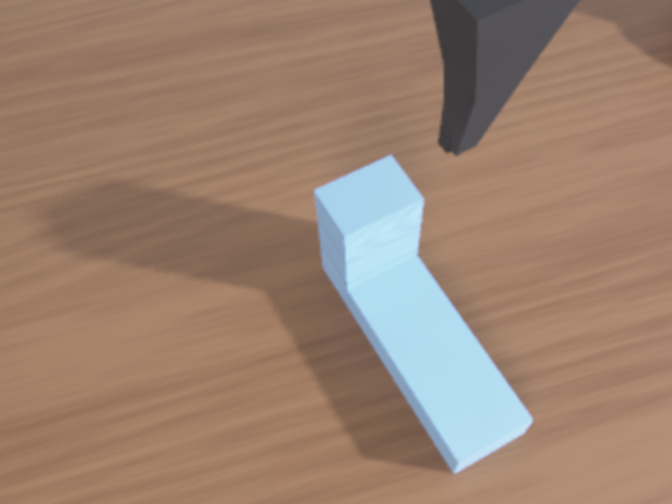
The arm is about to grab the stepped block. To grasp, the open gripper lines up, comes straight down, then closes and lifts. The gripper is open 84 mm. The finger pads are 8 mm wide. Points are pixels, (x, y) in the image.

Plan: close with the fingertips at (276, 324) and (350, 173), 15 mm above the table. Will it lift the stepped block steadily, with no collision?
No
